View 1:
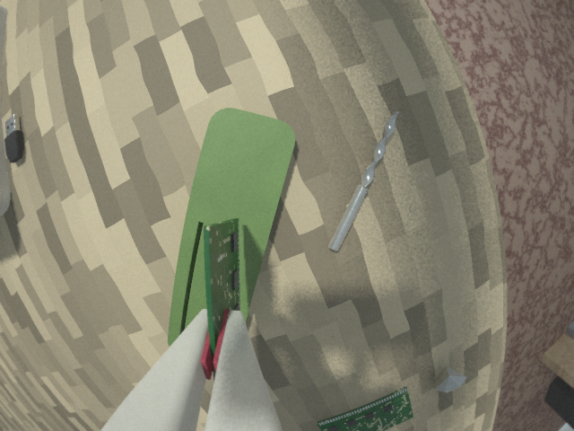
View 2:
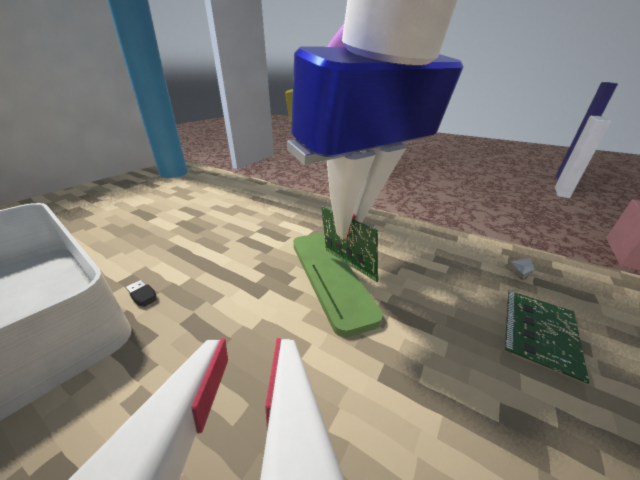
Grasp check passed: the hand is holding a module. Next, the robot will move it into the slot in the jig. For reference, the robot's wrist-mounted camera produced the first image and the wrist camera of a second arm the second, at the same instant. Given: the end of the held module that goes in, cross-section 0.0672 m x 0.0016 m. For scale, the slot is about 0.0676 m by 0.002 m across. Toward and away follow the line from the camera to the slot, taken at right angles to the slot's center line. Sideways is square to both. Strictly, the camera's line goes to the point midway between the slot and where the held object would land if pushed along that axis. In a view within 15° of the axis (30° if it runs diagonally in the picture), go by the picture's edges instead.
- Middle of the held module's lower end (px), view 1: (238, 296)
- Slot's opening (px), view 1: (188, 288)
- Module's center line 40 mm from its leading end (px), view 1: (216, 340)
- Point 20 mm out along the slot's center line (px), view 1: (175, 308)
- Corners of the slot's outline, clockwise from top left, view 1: (198, 223), (202, 224), (182, 340), (179, 339)
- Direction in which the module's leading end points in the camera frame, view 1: [-0.01, -0.04, 1.00]
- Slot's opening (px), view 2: (326, 288)
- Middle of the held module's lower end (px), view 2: (349, 264)
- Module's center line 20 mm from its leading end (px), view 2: (347, 244)
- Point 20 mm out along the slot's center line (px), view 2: (326, 269)
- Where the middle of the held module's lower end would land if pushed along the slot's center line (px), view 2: (348, 275)
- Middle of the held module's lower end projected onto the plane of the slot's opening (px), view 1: (241, 285)

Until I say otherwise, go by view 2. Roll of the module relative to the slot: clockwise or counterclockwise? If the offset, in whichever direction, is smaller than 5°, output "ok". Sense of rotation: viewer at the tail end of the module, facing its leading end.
Counterclockwise

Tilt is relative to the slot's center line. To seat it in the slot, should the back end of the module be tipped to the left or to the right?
right

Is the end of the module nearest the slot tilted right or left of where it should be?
right

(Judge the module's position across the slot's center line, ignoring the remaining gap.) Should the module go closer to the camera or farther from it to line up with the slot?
Closer

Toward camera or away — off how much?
18.9 mm away from the camera.
